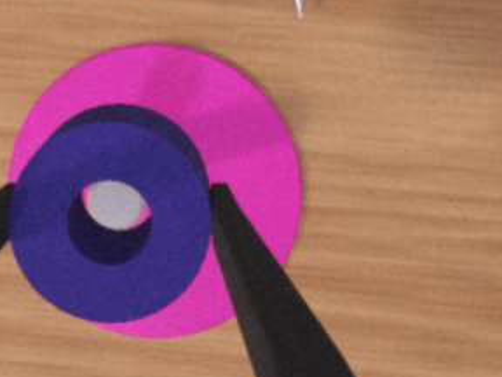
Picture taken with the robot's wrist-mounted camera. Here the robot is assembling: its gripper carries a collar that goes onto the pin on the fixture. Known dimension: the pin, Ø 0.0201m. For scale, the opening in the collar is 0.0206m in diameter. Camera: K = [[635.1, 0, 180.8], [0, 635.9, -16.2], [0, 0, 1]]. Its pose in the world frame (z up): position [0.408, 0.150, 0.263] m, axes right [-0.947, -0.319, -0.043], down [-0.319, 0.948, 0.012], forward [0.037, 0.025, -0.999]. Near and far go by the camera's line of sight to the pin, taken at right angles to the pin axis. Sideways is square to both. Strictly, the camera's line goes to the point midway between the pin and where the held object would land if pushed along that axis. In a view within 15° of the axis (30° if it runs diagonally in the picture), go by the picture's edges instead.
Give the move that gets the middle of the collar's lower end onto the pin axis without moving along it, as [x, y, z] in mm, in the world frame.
[1.2, 18.4, 0.0]
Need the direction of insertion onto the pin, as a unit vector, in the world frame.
[0.00, 0.00, -1.00]
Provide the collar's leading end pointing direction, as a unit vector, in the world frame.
[0.02, -0.01, -1.00]
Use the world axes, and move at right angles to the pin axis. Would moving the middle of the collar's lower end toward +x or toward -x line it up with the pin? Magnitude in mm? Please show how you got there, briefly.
Move to the right ≈ 0.0 mm, along [-1.00, 0.07, 0.00]
Move away from the viewer ≈ 18.5 mm, along [0.07, 1.00, 0.00]
x: 0.0 × -1.0 + 18.5 × 0.07 = 1.3 mm
=> 1.3 mm +x
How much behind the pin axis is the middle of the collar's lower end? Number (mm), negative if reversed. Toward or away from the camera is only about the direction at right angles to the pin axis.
-18.5
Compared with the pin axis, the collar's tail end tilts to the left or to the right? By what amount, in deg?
1° right
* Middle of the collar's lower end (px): [119, 192]
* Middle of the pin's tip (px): [115, 202]
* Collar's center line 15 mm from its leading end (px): [112, 214]
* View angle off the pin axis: 21°
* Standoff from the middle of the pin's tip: 39.7 mm
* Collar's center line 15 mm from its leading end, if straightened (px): [111, 212]
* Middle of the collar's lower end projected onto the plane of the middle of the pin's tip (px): [136, 152]
